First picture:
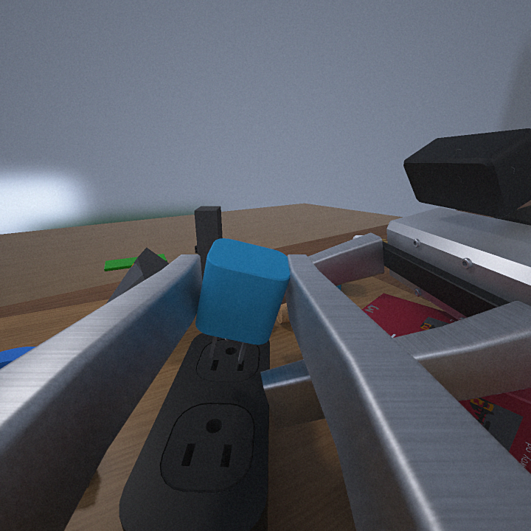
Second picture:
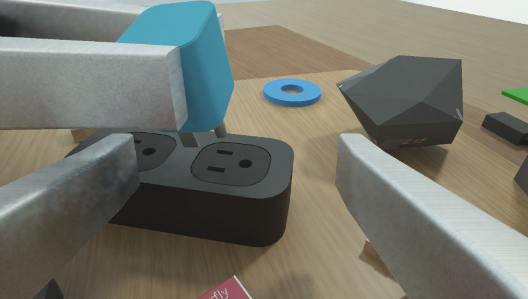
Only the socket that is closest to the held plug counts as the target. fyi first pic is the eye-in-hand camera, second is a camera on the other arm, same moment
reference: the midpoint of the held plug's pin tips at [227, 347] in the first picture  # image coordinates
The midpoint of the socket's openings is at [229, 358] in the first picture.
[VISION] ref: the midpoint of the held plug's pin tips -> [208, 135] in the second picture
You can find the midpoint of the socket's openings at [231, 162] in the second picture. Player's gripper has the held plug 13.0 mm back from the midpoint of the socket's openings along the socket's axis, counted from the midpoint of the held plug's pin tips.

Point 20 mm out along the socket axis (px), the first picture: [227, 323]
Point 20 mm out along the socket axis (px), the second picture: [230, 120]
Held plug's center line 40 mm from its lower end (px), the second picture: [174, 45]
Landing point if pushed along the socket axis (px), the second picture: [210, 160]
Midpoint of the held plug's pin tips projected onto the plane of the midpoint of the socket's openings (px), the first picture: [228, 370]

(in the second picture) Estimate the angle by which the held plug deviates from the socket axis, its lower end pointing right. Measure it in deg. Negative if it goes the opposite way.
11.2

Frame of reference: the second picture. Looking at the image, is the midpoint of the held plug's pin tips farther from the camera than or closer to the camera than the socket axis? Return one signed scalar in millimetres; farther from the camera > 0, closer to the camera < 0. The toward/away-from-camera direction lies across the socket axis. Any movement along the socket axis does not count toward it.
2

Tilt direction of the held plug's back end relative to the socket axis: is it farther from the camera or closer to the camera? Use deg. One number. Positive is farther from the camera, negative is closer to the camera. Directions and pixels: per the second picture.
-11.7

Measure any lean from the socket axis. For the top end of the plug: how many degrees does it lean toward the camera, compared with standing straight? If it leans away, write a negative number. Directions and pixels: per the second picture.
+11.7°

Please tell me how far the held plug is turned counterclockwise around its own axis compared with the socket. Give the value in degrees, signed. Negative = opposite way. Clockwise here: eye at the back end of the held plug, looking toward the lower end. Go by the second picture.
1.4

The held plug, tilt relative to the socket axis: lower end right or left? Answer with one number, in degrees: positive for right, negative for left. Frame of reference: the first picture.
-13.0

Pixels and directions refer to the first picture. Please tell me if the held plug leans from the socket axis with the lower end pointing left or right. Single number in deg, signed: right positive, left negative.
-13.0
